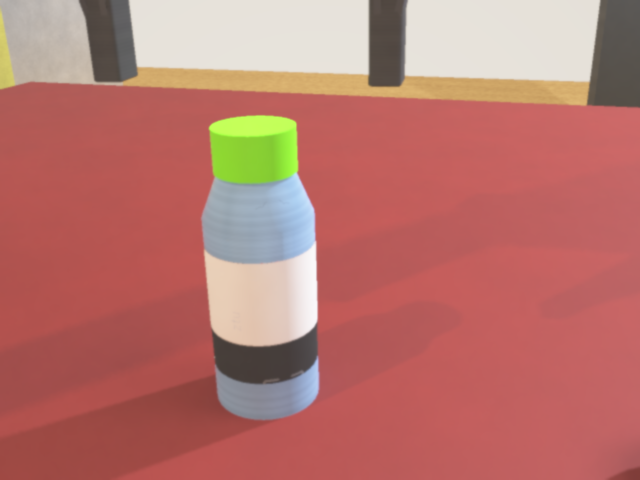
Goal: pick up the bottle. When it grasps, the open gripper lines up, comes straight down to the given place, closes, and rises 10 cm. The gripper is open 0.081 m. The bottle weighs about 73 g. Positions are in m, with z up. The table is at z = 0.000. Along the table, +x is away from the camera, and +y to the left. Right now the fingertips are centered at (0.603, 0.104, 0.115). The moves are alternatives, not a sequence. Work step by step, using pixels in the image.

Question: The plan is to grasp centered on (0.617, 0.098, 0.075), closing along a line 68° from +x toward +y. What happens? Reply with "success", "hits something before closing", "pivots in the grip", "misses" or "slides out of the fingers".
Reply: Open fingertips: (177, 174) and (378, 196)
Their height above the table: 0.075 m
Way in: clear.
The fingers overlap it by 0.026 m from their tips.
They meet a corner or a slope.
That's too steep for friction to hold.
Answer: slides out of the fingers

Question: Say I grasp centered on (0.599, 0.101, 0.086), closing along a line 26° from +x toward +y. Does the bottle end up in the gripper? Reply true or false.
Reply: Open fingertips: (221, 145) and (312, 207)
Their height above the table: 0.086 m
Way in: clear.
The fingers overlap it by 0.016 m from their tips.
Width at the pads: 0.027 m
Once gripped, the pads press on it head-on.
Weight: about 73 g
Center of mass: (262, 280), 0.002 m horizontally from the middle of where it's gripped
The pads can hold that.
Answer: true

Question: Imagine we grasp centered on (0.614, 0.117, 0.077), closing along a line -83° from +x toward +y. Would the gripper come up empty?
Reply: Open fingertips: (103, 191) and (330, 177)
Their height above the table: 0.077 m
Way in: clear.
The fingers overlap it by 0.025 m from their tips.
They only catch its edge, so the first finger pushes it aside.
Answer: Yes

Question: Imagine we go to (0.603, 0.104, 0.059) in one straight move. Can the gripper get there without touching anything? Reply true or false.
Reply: Path of the gripper's tip: (246, 80) to (256, 242)
Height above the table: 0.115 m to 0.059 m
Nothing is in the way.
Answer: true

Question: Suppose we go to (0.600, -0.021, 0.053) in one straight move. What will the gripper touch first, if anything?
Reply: Path of the gripper's tip: (246, 80) to (609, 253)
Height above the table: 0.115 m to 0.053 m
After 0.034 m, a finger hits the bottle at (218, 121).
Answer: The bottle
